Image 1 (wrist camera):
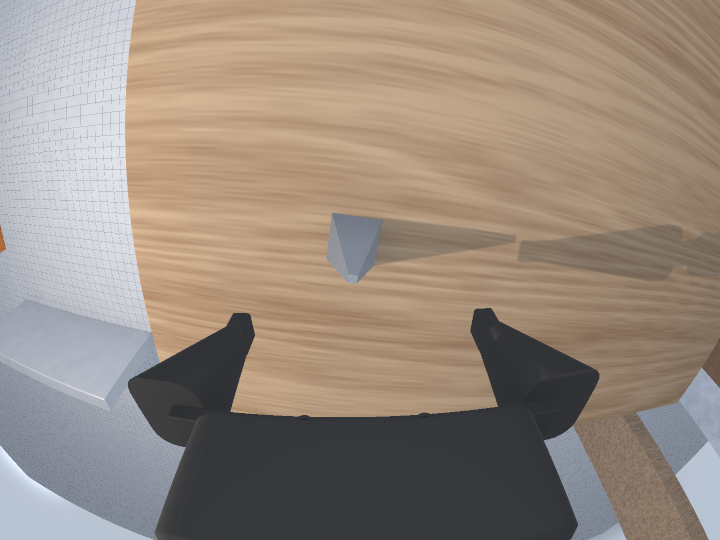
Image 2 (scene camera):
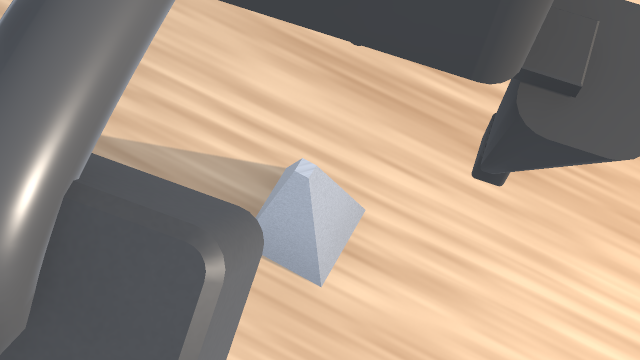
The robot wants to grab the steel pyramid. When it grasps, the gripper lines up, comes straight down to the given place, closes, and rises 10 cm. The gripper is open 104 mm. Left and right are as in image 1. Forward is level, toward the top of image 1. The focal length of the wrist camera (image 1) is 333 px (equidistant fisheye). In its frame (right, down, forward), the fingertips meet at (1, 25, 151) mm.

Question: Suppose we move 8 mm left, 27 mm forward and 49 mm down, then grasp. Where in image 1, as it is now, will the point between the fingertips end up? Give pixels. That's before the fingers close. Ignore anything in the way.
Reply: (346, 232)

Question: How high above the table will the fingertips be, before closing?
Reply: 37 mm

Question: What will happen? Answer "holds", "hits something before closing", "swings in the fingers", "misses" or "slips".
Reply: misses

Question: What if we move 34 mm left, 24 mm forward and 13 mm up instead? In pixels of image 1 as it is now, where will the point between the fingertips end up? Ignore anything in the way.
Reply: (277, 295)

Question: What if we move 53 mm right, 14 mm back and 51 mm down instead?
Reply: (446, 292)
